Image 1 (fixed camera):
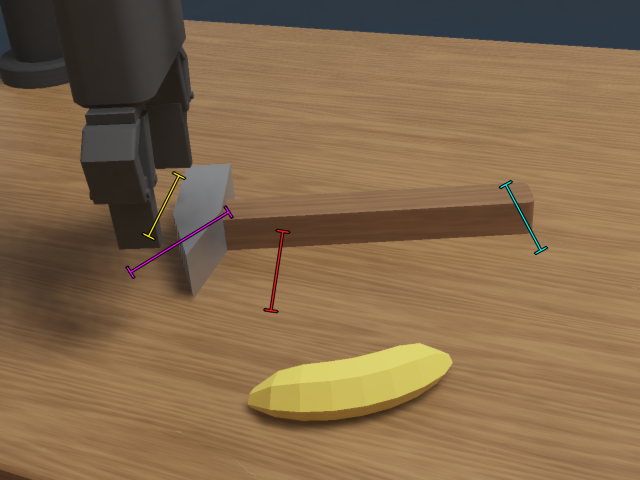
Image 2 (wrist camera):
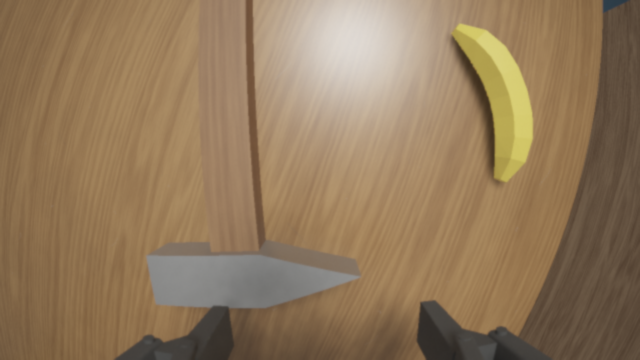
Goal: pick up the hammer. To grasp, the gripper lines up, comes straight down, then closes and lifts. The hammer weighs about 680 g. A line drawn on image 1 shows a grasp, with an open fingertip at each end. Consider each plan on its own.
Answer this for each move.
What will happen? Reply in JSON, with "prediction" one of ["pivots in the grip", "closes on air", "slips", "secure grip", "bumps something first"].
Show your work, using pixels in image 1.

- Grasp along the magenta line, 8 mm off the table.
Open fingertips: [130, 272] and [228, 212]
Way in: a finger hits the hammer at [213, 179].
Answer: {"prediction": "bumps something first"}

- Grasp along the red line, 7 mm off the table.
Open fingertips: [270, 310] and [282, 231]
Way in: a finger hits the hammer at [264, 206].
Answer: {"prediction": "bumps something first"}
